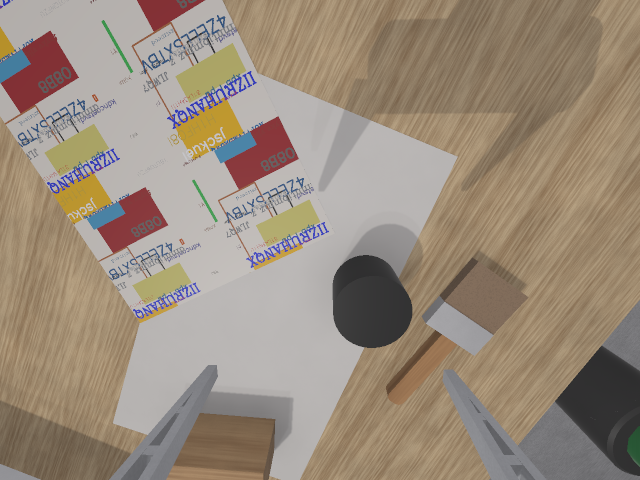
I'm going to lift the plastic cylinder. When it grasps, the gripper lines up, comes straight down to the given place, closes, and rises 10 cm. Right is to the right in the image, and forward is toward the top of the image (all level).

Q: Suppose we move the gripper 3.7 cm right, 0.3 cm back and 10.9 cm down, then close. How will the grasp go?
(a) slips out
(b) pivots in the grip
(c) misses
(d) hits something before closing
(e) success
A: e
